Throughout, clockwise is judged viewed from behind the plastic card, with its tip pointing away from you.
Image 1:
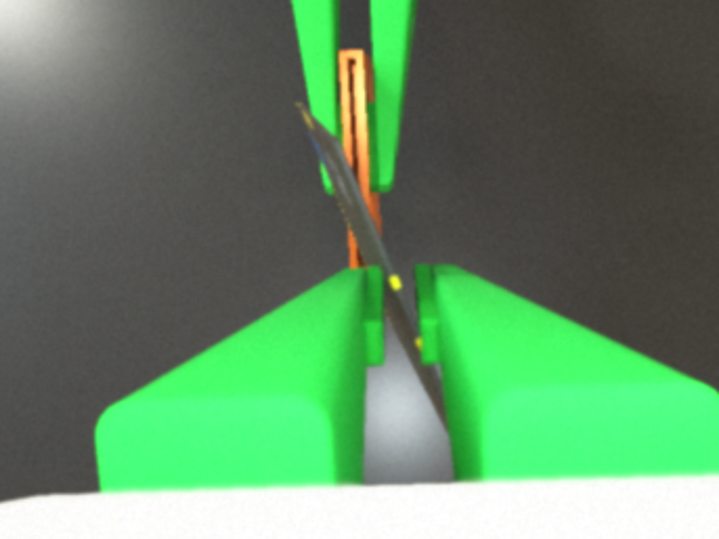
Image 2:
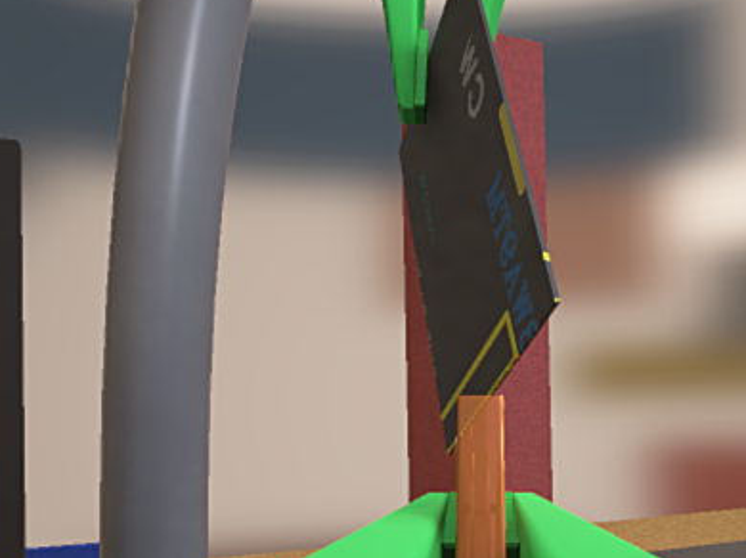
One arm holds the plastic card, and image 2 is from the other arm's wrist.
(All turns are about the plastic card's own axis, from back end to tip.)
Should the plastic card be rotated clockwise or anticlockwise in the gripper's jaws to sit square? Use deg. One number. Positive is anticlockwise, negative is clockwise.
-20
